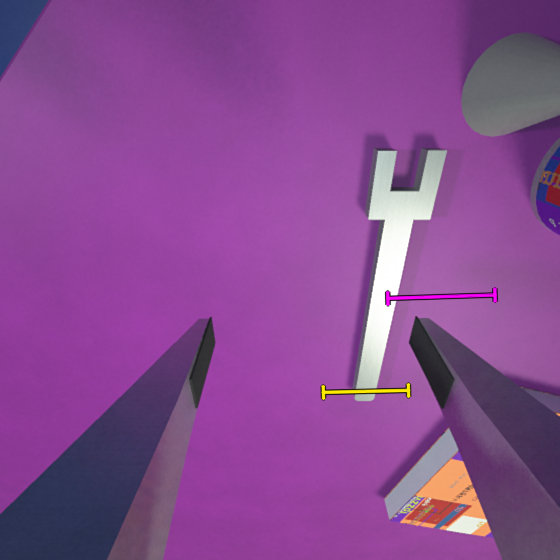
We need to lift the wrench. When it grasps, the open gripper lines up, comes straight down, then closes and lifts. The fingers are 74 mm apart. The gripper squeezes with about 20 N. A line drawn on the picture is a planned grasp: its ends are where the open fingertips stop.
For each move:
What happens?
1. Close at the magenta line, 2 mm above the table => A finger hits the wrench on the way in.
